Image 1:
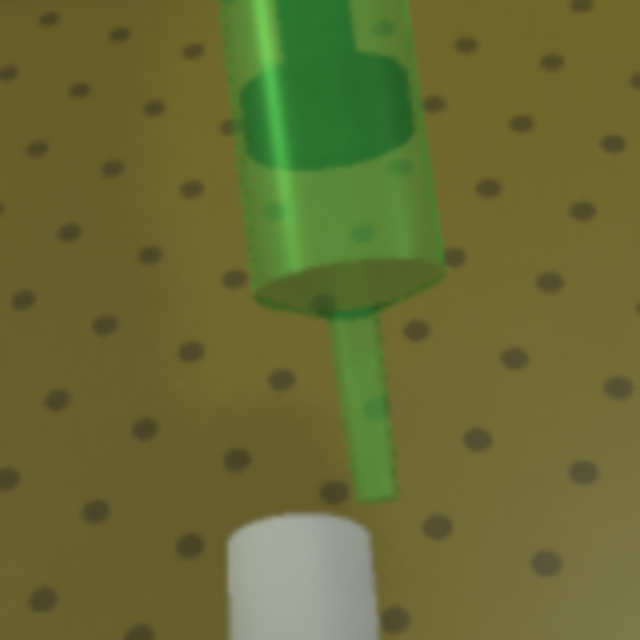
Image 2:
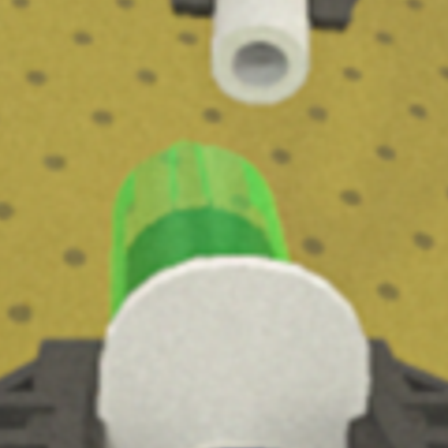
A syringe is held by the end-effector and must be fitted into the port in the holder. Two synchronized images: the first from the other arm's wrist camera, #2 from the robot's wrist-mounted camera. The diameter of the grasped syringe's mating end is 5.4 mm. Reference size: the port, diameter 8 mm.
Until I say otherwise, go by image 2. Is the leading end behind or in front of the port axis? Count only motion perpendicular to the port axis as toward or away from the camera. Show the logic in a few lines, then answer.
Image 2: leading end at [185, 153], port at [259, 65]
Image 1: leading end at [377, 500], port at [298, 544]
Let g be the gap along the axis, d the offset away from image 2's camera, and s the offset to the right in image 2
s ≈ -9.5 mm
In image 2 it looks 12.5 mm out along the axis: 0.58 g + 0.81 d + 0.04 s = 12.5
In image 1 it looks 4.0 mm out along the axis: 0.92 g - 0.39 d + 0.04 s = 4.0
Solving: g = 8.8 mm, d = 9.6 mm
So: behind
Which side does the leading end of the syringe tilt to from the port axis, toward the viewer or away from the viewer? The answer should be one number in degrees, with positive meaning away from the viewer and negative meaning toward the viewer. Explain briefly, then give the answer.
Leading end at [185, 153]
50 mm back along its center line: [206, 328]
If it were straight, that would be at [158, 441]
The difference has a component of 97.2 px toward the viewer
At about 6.23 px/mm, that's 97.2 / 6.23 = 15.6 mm
Its back end leans asin(15.6 / 50) = 18° that way, so its leading end points away from the viewer
So: 18
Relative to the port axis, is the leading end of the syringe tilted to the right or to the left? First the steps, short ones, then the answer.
Leading end at [185, 153]
50 mm back along its center line: [206, 328]
If it were straight, that would be at [158, 441]
The difference has a component of 42.3 px to the right
At about 9.38 px/mm, that's 42.3 / 9.38 = 4.5 mm
Its back end leans asin(4.5 / 50) = 5° that way, so its leading end points to the left
So: left
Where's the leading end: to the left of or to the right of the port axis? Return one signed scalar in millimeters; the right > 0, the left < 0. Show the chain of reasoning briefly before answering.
Leading end at [185, 153], port at [259, 65]
Gap along the axis ≈ 8.9 mm
Pushed straight in, it lands at [189, 114]
Its miss has a component of 67.1 px to the left
Scale that way ≈ 7.1 px/mm
Offset = 67.1 / 7.1 = 9.5 mm
So: -9.5
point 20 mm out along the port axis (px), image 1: [286, 360]
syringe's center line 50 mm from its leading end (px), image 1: [317, 46]
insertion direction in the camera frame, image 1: [0.03, 0.88, -0.48]
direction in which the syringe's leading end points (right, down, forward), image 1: [0.11, 0.98, -0.17]
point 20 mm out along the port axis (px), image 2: [257, 156]
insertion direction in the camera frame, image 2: [0.08, -0.63, 0.77]
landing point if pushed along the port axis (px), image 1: [385, 580]
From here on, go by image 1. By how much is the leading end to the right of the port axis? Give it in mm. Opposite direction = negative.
8.0
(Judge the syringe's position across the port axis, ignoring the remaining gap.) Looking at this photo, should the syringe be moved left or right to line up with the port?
It should be moved left.
